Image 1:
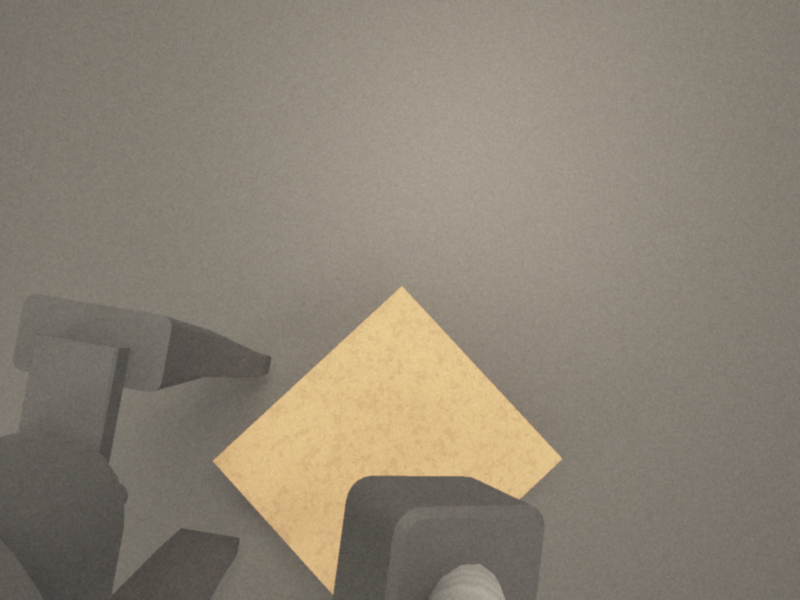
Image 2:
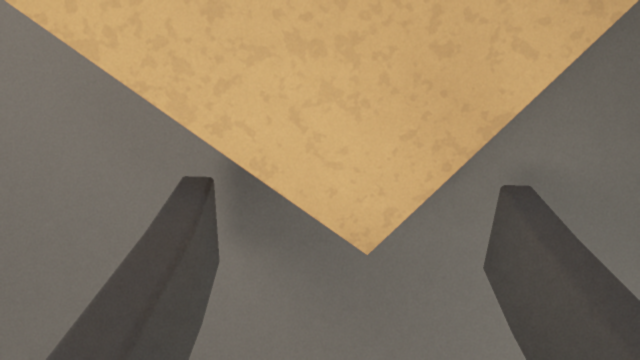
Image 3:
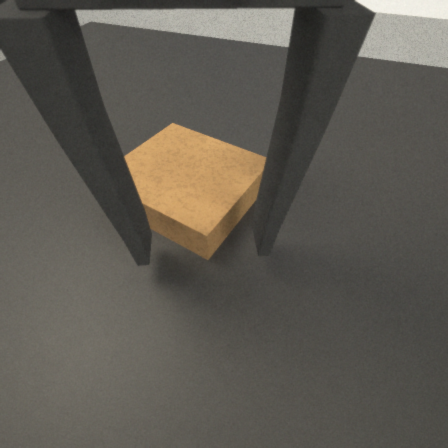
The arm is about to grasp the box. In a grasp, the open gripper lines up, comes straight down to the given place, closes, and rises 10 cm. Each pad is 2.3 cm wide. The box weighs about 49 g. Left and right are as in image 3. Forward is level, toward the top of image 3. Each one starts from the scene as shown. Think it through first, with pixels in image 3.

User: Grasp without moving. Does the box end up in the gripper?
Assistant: Open fingertips: (150, 248) and (254, 240)
Their height above the table: 1.5 cm
Way in: clear.
The fingers overlap it by 0.9 cm from their tips.
They meet a corner or a slope.
That's too steep for friction to hold.
Answer: No

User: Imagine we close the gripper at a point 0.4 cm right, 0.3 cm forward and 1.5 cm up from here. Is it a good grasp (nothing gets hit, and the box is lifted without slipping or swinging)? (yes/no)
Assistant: Open fingertips: (154, 228) and (264, 220)
Their height above the table: 3.1 cm
Way in: clear.
Between the pads: nothing. They close 0.6 cm short of it.
Answer: no

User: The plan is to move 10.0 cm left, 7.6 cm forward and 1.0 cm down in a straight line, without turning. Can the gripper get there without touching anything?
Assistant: Path of the gripper's tip: (203, 244) to (81, 173)
Height above the table: 1.5 cm to 0.6 cm
After 1.6 cm, a finger hits the box at (231, 216).
Answer: No.

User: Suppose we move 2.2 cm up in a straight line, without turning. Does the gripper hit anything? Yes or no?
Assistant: Path of the gripper's tip: (203, 244) to (202, 220)
Height above the table: 1.5 cm to 3.7 cm
Nothing is in the way.
Answer: No

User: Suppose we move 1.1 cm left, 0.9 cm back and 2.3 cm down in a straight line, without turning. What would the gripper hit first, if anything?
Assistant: Path of the gripper's tip: (203, 244) to (187, 278)
Height above the table: 1.5 cm to -0.8 cm
After 1.9 cm, a finger hits the table at (239, 248).
Answer: The table
